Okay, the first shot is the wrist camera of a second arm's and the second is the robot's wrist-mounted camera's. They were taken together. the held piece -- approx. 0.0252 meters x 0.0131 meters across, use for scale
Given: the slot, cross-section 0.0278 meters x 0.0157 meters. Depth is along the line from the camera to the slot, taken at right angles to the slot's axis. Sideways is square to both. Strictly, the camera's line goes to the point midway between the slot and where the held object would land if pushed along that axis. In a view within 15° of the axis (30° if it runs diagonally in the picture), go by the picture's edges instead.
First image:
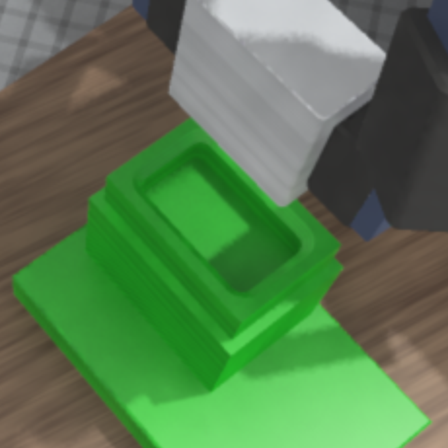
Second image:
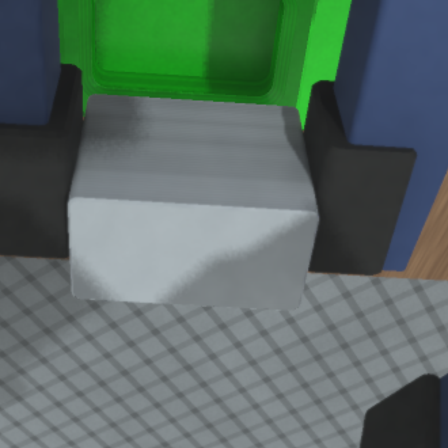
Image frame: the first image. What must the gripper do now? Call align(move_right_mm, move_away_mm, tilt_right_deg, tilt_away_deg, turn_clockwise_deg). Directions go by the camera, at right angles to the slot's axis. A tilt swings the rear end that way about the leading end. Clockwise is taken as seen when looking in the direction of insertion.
align(-0.3, 0.9, 0, 0, 0)
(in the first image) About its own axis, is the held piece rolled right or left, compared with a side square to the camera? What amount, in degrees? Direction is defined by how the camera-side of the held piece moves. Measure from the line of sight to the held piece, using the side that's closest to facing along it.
left, 30.9°
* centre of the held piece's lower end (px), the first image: (255, 125)
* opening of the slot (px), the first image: (222, 210)
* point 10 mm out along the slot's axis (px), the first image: (232, 181)
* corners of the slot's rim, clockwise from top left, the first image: (137, 179), (203, 132), (309, 241), (242, 292)
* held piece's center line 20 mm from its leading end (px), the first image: (286, 37)
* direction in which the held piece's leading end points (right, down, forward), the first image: [-0.01, 0.34, 0.94]
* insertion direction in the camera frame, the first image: [-0.01, 0.34, 0.94]
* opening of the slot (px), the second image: (185, 47)
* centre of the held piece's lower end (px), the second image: (190, 149)
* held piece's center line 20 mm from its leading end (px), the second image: (190, 245)
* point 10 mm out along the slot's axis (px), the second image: (185, 78)
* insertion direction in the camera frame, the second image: [0.01, -0.72, 0.69]
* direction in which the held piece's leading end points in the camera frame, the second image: [0.01, -0.72, 0.69]
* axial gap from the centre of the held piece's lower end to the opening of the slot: 27.9 mm
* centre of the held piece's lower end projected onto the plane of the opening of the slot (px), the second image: (190, 51)
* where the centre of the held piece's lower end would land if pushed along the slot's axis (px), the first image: (222, 215)
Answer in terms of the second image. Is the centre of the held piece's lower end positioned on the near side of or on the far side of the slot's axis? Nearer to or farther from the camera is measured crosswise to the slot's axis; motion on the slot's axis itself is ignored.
far side
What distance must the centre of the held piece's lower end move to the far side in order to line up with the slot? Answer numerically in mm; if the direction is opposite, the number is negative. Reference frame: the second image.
-0.7
